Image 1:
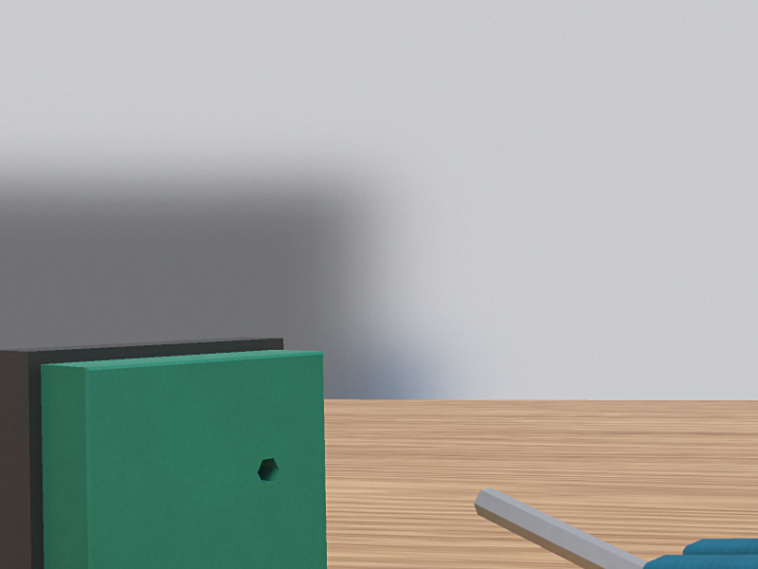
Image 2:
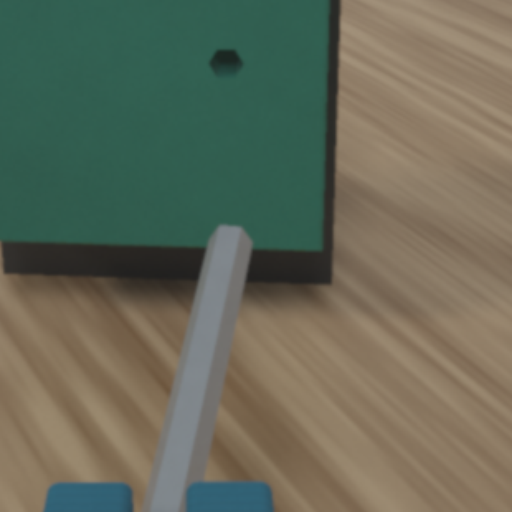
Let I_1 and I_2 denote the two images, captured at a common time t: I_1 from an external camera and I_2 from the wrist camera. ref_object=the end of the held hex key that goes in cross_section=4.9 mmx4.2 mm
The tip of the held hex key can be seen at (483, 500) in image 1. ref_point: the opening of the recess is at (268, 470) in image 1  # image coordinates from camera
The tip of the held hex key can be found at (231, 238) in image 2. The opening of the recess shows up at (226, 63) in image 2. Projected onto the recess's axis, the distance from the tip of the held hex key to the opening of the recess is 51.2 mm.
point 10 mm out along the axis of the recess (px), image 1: (302, 476)
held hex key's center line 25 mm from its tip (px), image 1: (602, 558)
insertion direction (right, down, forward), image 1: [-0.70, 0.02, 0.71]
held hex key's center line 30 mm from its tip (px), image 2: (180, 460)
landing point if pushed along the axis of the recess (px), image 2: (247, 64)
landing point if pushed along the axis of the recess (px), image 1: (281, 469)
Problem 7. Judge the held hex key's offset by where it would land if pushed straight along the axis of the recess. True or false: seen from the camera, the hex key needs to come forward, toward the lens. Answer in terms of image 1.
True
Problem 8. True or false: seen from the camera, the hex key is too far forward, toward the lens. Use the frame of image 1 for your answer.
False
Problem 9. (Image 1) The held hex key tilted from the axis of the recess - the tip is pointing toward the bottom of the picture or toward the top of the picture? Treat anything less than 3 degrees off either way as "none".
up
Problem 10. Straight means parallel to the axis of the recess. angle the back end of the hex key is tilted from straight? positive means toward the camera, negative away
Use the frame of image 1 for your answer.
+3°
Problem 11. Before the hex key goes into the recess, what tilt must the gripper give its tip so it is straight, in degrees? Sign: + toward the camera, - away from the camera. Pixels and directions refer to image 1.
+3°
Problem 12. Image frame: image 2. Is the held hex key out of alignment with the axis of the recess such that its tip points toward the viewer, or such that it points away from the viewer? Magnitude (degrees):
toward, 12 degrees
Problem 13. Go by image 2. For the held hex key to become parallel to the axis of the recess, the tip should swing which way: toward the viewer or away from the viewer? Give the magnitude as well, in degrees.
away, 12 degrees
